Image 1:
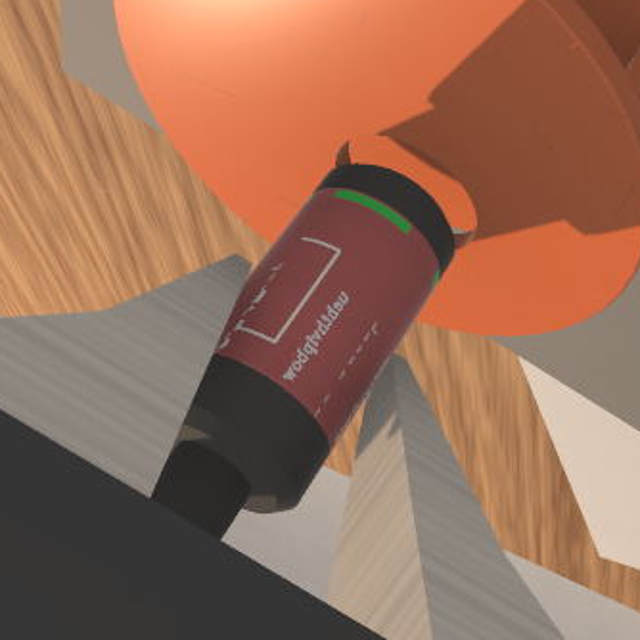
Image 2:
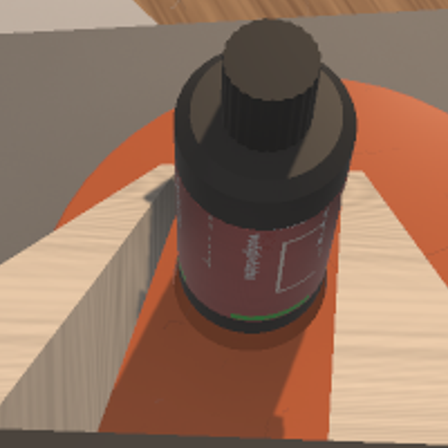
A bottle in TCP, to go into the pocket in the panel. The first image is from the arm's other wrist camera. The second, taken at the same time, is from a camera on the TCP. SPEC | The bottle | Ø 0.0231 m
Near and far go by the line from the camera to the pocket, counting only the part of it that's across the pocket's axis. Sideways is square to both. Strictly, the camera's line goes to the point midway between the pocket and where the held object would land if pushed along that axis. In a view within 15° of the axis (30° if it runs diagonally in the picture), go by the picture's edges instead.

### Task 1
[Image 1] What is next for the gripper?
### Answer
It's lined up and straight, so push it straight in.
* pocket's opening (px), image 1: (404, 195)
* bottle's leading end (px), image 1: (394, 210)
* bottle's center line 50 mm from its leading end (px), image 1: (207, 478)
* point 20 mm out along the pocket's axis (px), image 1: (339, 289)
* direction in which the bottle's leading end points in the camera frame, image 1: [0.48, -0.67, 0.56]
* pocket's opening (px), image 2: (250, 276)
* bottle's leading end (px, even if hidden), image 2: (251, 267)
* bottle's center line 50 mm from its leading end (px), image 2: (267, 105)
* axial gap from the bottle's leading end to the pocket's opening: 3.4 mm
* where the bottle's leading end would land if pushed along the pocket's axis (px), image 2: (250, 276)
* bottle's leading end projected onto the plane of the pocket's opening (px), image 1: (404, 195)
